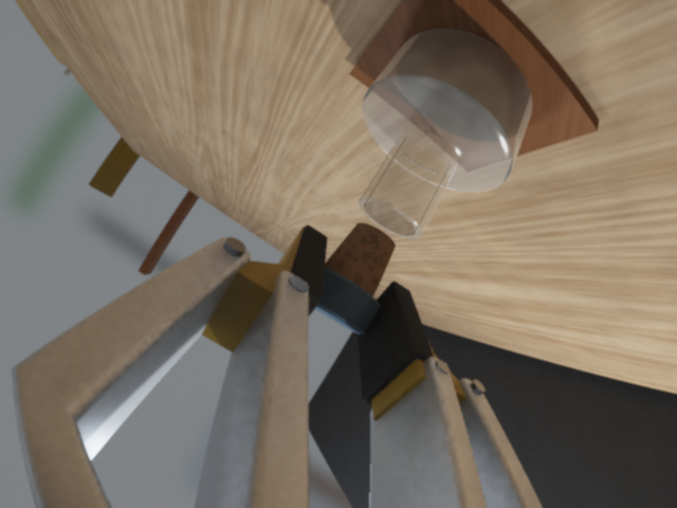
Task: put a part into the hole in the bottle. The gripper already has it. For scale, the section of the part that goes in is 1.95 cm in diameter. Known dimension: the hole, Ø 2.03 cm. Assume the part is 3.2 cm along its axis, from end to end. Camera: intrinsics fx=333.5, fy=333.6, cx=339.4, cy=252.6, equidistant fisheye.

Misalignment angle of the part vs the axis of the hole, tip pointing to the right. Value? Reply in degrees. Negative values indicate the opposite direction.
1

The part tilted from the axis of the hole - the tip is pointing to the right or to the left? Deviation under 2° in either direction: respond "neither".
neither

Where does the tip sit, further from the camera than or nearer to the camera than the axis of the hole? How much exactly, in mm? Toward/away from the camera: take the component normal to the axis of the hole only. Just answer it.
3 mm further

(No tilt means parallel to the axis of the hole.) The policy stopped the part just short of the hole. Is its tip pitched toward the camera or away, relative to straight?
Its tip is pitched away from the camera.

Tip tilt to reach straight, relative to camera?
2° toward the camera.
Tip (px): [375, 236]
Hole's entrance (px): [389, 219]
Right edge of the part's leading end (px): [394, 247]
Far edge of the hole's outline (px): [384, 227]
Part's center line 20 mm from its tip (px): [346, 283]
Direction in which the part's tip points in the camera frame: [0.52, -0.83, 0.22]
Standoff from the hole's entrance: 7 mm
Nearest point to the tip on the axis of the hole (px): [380, 235]
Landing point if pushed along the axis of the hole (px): [384, 220]
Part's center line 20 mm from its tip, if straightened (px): [347, 284]
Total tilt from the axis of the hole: 2°
